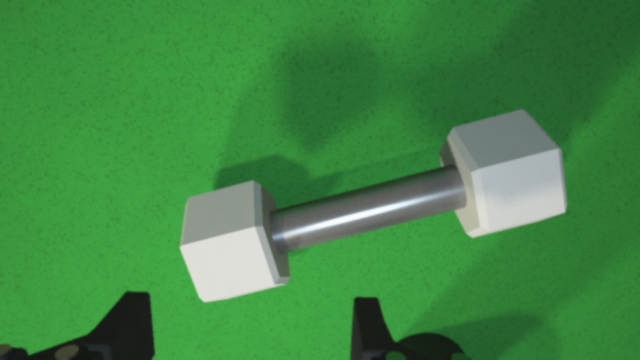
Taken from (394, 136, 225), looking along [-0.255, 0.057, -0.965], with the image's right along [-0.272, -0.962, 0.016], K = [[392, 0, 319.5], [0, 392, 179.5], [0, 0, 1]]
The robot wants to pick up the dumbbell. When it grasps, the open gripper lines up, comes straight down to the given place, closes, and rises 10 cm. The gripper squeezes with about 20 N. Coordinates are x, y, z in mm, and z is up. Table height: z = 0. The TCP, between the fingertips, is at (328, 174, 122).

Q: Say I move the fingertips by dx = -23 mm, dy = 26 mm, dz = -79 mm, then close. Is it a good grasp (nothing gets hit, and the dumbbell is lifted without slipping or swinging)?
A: No

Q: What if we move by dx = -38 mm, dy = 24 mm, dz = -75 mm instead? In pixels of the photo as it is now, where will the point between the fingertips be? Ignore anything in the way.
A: (254, 308)

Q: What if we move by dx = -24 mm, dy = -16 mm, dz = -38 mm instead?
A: (322, 307)

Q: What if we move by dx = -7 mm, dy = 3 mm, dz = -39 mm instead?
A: (265, 282)

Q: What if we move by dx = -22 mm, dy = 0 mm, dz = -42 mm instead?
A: (284, 308)
